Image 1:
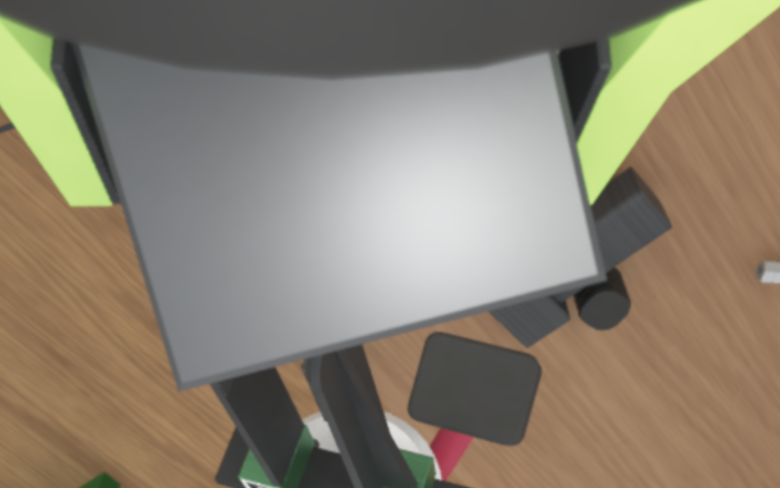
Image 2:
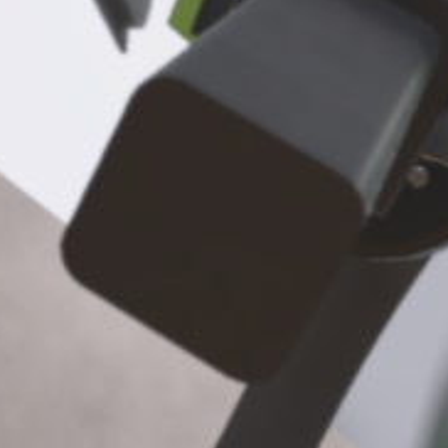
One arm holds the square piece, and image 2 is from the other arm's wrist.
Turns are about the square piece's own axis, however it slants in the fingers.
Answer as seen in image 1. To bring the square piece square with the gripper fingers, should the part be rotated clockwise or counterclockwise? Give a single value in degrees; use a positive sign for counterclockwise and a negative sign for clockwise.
-15
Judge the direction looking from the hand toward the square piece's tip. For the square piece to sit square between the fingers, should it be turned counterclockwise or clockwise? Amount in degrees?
Clockwise, 15°
